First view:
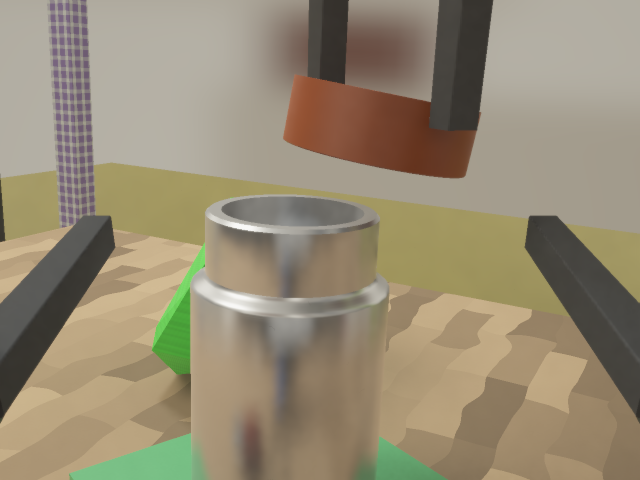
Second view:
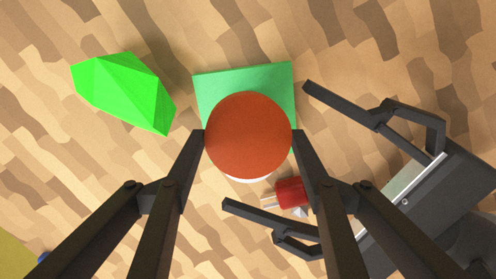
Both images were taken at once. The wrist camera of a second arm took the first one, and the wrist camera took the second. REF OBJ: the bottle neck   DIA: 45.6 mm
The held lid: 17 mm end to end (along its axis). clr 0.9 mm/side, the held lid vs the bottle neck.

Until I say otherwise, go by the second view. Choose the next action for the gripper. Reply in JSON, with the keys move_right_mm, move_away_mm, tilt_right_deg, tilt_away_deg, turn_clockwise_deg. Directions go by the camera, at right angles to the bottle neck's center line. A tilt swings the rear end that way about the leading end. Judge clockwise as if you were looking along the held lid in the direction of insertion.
{"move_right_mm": 0.9, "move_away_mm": 25.3, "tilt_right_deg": -4, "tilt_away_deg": 8, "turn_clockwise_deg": 0}

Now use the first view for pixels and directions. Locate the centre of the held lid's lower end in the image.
(373, 156)

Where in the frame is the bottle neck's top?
(293, 210)

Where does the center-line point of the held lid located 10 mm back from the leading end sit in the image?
(381, 120)

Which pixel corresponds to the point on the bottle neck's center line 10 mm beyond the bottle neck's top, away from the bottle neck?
(294, 172)

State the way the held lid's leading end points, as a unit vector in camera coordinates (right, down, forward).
[-0.19, 0.95, 0.23]

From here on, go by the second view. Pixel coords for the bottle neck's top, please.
(247, 156)

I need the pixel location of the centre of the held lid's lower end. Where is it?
(246, 131)

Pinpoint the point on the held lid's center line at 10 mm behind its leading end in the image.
(247, 135)

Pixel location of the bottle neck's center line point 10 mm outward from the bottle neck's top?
(247, 163)

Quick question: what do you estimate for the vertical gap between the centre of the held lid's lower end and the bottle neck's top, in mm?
13.2

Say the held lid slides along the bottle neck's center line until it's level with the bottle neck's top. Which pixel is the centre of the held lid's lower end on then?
(246, 123)

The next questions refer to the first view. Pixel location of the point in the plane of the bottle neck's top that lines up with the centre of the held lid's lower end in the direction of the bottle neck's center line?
(370, 203)

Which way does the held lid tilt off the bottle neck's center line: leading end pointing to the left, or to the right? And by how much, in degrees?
9° left

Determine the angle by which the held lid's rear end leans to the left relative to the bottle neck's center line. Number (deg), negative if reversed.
-9
